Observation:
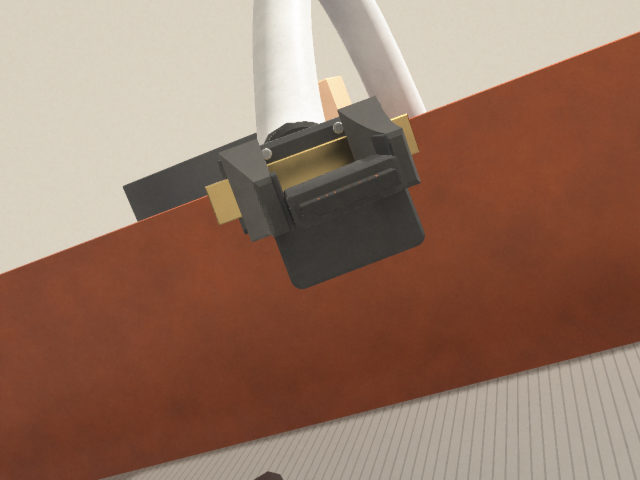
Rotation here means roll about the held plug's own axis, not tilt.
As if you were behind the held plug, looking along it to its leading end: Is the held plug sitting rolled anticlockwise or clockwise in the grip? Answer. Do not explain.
clockwise
